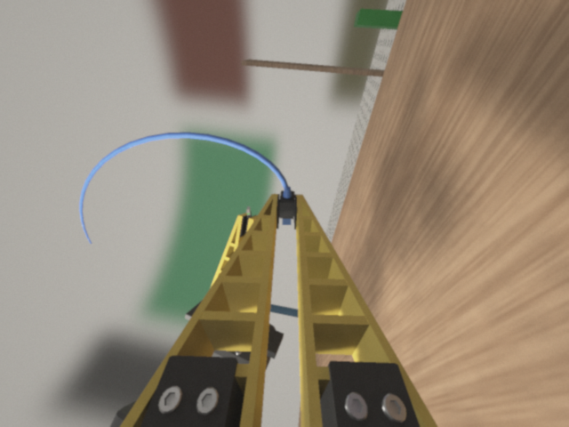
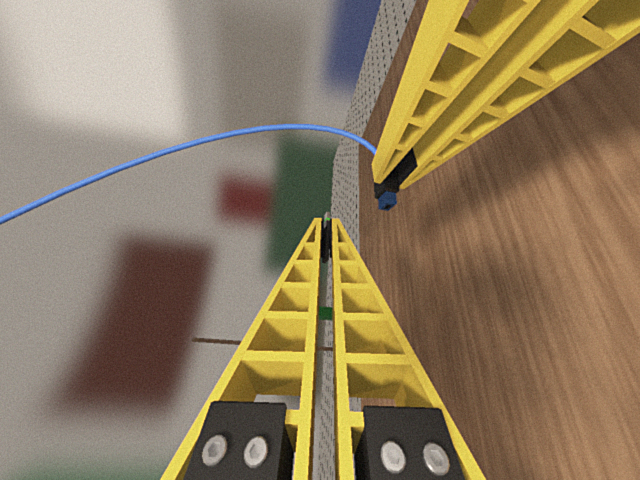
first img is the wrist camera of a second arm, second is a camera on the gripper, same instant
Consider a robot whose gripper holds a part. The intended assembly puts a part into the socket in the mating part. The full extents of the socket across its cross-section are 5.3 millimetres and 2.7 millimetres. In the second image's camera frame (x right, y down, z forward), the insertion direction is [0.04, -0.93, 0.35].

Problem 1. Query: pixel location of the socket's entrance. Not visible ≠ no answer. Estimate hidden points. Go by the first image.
(286, 220)
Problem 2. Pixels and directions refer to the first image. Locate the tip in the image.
(248, 208)
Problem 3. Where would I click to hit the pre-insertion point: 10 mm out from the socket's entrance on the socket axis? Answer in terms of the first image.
(286, 229)
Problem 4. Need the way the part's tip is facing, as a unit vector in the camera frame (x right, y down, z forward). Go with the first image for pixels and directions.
[0.03, -0.74, -0.68]
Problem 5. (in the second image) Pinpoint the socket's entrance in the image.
(387, 207)
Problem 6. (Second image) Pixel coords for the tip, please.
(327, 213)
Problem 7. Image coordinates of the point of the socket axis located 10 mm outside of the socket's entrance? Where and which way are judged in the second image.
(388, 222)
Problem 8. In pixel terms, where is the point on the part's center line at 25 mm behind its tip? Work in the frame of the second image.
(325, 253)
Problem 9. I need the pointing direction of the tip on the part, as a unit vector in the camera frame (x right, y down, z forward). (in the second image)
[0.05, -0.92, 0.39]
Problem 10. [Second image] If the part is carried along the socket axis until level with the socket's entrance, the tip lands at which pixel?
(327, 209)
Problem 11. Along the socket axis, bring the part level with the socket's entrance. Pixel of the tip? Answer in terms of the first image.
(247, 205)
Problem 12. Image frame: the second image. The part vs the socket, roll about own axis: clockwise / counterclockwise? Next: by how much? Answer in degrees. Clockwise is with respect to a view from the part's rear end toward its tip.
Can't tell exactly from this view: probably between 29.0° clockwise and 19.0° counterclockwise. A closer look or another angle would help.
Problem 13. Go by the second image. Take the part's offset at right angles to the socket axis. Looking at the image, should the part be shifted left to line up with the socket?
No
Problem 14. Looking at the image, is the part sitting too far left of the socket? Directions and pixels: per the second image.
Yes
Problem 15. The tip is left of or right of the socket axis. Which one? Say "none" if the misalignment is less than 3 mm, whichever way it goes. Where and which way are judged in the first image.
left
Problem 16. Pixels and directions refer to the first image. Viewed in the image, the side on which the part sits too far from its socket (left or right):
Left
